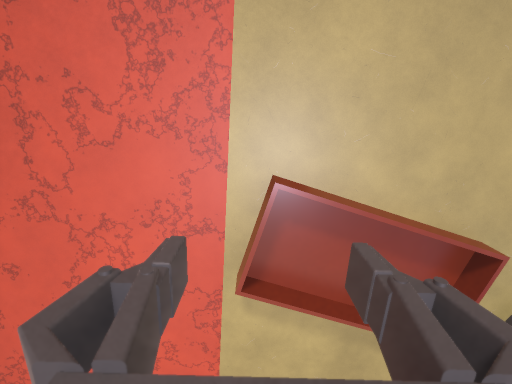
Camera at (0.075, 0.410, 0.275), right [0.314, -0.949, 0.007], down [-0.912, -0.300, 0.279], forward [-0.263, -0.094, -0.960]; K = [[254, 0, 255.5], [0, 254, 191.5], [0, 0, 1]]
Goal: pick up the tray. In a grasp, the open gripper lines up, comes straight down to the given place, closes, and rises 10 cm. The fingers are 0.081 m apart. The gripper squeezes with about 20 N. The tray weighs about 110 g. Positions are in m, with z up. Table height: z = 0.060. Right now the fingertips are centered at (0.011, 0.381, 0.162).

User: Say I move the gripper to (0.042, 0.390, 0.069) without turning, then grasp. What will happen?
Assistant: A finger catches its edge, and pushes it aside.
